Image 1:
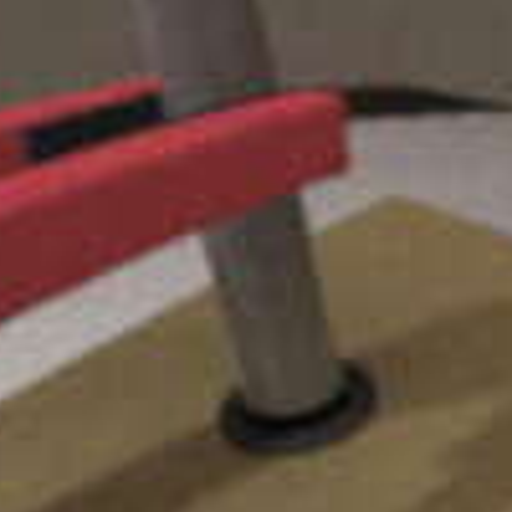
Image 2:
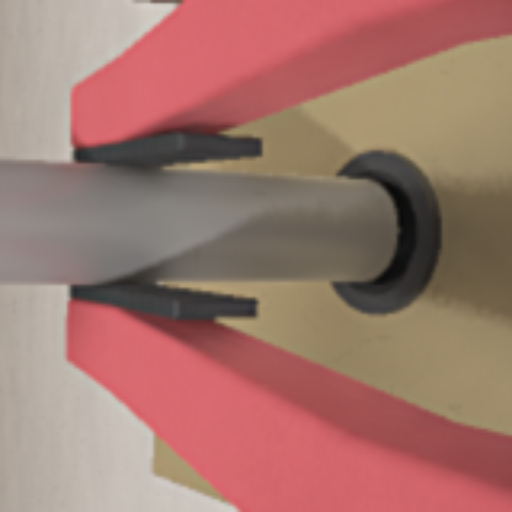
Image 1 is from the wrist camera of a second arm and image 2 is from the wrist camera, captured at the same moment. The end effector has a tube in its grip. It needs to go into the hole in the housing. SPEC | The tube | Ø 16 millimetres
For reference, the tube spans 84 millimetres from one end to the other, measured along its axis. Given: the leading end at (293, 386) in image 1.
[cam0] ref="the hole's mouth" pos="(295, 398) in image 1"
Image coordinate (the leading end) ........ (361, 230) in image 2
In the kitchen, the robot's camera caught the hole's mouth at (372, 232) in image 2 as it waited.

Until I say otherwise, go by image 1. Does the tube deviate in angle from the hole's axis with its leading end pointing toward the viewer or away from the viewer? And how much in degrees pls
0 degrees
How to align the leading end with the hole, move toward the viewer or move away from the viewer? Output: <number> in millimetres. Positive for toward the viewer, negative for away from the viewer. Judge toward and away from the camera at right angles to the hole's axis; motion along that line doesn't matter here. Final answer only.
-0.3
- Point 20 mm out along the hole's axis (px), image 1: (268, 290)
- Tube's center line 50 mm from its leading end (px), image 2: (92, 223)
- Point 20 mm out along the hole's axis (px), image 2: (279, 230)
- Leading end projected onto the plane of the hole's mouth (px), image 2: (372, 230)
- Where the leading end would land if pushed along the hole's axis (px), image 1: (296, 399)
